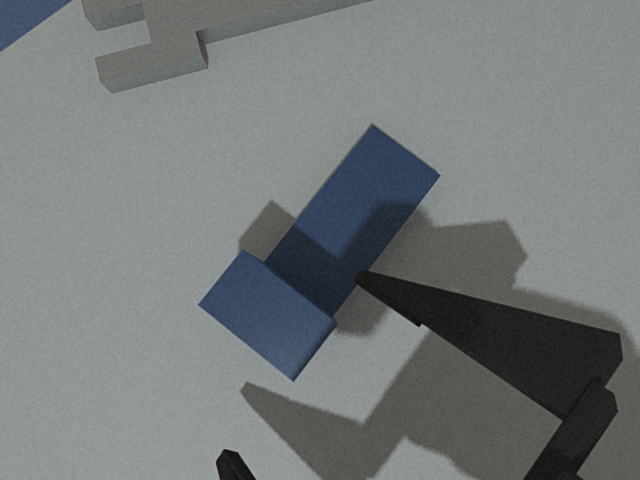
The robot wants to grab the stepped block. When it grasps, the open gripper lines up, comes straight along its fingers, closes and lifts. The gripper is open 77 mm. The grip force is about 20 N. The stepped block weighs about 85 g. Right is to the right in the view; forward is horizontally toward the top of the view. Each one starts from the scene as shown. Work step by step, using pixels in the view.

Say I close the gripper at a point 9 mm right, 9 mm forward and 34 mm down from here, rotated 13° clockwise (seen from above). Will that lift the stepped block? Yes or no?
Open fingertips: (253, 388) and (385, 280)
Their height above the table: 6 mm
Way in: clear.
The fingers overlap it by 6 mm from their tips.
They meet a corner or a slope.
That's too steep for friction to hold.
Answer: No

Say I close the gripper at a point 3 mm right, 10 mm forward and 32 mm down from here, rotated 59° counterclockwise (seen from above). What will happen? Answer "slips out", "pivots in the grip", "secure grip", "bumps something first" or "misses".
Open fingertips: (275, 253) and (337, 415)
Their height above the table: 8 mm
Way in: a finger hits the stepped block at (290, 243).
Answer: bumps something first

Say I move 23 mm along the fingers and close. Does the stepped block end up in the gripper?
Open fingertips: (204, 409) and (320, 259)
Their height above the table: 25 mm
Way in: clear.
The fingers overlap it by 28 mm from their tips.
Width at the pads: 23 mm
Once gripped, the pads press on it head-on.
Weight: about 85 g
Center of mass: (306, 275)
The pads can hold that.
Answer: Yes.
